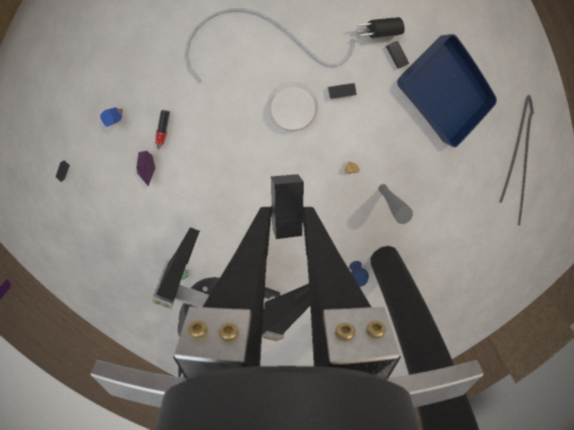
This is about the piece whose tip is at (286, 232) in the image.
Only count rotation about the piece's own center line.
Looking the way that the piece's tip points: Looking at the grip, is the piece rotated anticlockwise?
Yes

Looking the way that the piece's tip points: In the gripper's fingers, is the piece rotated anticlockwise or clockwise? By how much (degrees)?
Anticlockwise, 13°

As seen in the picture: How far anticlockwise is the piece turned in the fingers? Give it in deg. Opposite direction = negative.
13

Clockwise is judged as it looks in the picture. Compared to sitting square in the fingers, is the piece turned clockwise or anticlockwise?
Anticlockwise
